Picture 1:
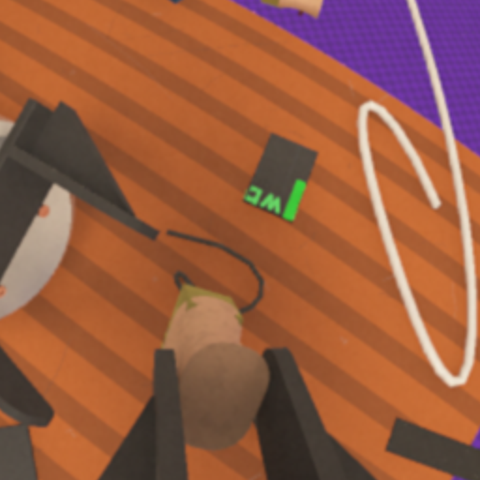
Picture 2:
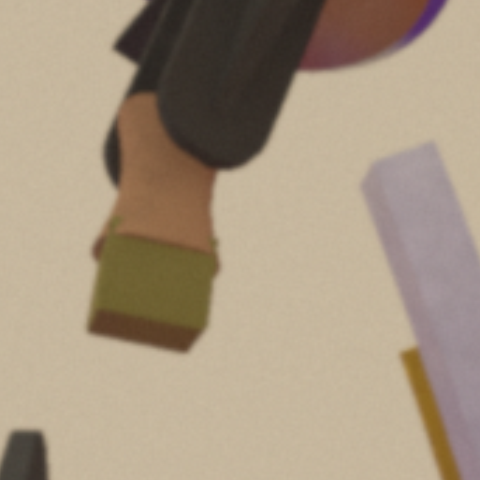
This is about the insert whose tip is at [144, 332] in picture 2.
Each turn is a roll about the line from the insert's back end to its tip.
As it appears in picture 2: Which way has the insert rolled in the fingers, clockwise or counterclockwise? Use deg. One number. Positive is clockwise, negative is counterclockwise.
-17
